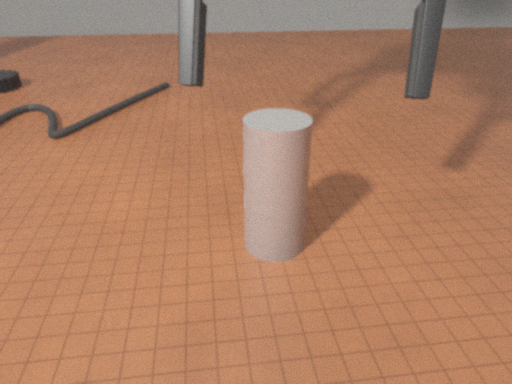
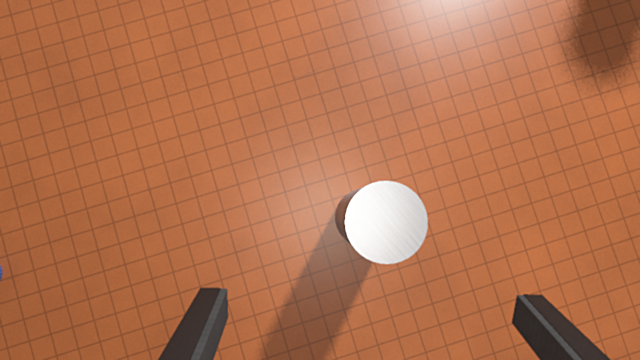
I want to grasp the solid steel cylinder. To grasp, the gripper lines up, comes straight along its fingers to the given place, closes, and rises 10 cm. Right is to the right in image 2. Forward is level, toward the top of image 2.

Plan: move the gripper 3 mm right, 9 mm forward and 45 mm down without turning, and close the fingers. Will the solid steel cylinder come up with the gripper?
No

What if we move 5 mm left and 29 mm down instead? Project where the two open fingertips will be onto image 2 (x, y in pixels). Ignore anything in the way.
(232, 285) and (465, 290)

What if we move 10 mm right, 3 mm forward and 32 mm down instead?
(269, 274) and (496, 279)
